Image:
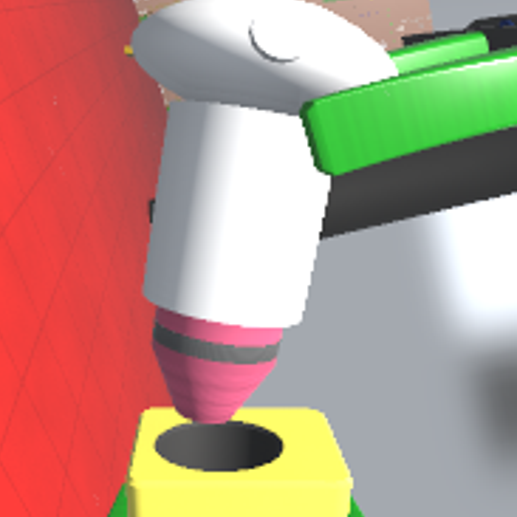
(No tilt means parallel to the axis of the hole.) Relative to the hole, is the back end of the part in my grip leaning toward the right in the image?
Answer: Yes
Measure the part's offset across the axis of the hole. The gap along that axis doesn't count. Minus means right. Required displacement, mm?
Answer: -3.8 mm
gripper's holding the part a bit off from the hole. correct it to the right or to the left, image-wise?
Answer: to the right
